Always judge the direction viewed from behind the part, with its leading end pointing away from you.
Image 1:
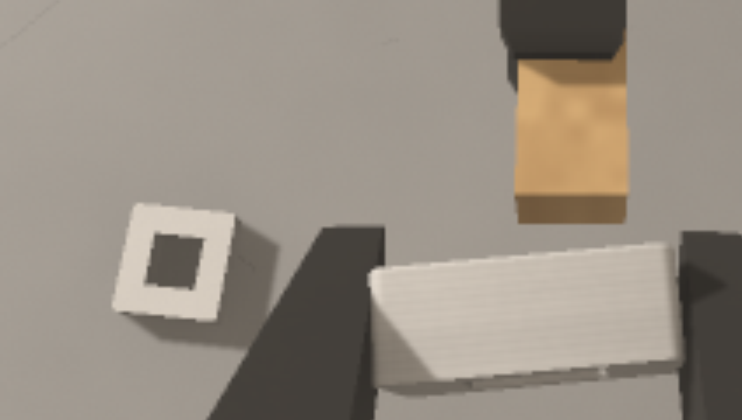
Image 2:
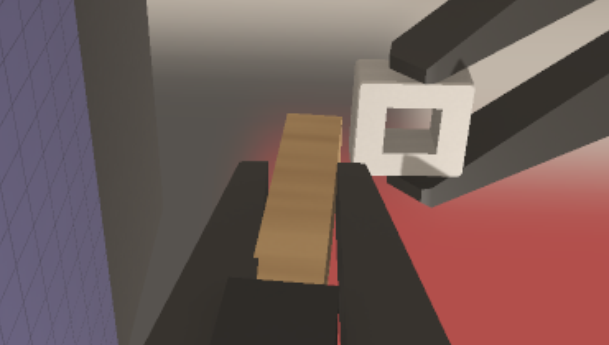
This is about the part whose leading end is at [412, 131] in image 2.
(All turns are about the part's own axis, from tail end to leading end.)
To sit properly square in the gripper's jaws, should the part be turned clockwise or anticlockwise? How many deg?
Clockwise, 3 degrees
